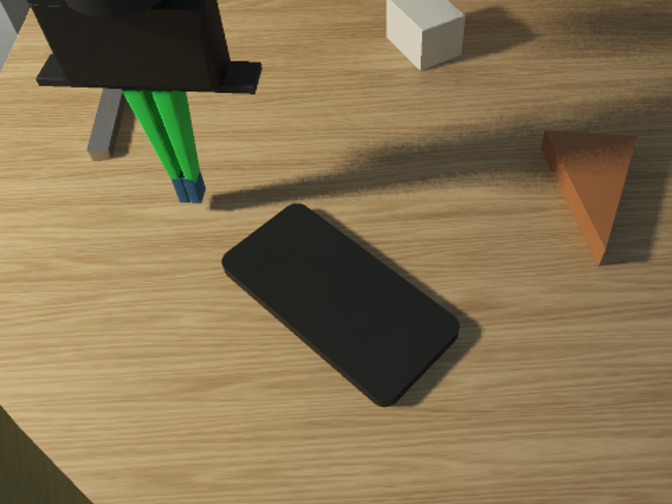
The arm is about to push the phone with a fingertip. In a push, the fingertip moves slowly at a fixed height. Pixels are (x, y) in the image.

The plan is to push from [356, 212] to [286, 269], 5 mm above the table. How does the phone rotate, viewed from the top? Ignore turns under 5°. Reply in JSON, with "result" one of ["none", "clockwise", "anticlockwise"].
{"result": "anticlockwise"}
